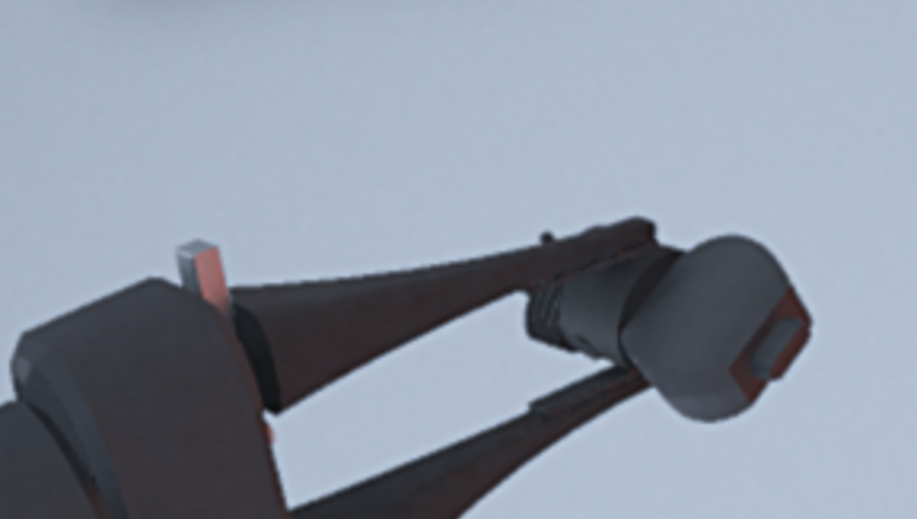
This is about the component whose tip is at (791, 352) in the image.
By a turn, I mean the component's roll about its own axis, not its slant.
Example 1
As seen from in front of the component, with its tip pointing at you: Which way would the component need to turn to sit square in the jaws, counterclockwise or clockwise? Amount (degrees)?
clockwise, 31.5°

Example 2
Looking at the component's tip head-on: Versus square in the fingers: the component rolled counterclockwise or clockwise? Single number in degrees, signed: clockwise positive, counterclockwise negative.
-31.5
